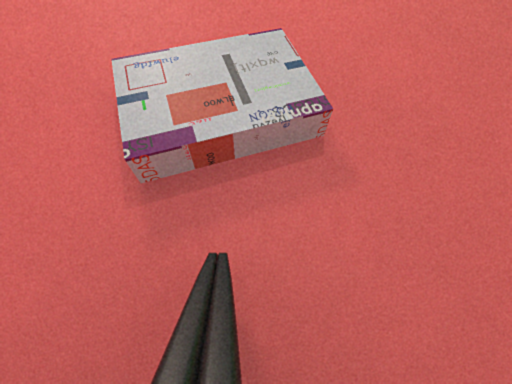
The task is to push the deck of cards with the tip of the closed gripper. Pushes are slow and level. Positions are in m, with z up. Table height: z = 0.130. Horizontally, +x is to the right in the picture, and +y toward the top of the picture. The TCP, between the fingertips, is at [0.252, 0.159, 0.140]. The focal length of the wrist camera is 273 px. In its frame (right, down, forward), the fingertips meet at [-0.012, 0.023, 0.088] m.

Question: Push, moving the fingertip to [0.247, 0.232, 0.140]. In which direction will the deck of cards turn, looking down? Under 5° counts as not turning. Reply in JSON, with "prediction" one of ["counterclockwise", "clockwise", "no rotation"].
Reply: {"prediction": "no rotation"}

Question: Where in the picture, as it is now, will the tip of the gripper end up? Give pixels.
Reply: [217, 102]

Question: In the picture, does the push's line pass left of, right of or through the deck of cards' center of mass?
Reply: Through it

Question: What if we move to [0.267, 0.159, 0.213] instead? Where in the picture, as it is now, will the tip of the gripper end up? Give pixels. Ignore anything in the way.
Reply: [304, 63]

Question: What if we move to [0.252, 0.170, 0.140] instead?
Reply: [221, 232]

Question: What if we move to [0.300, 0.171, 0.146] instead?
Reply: [365, 224]

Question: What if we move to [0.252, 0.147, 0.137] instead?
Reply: [217, 305]

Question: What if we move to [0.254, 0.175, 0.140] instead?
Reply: [226, 219]
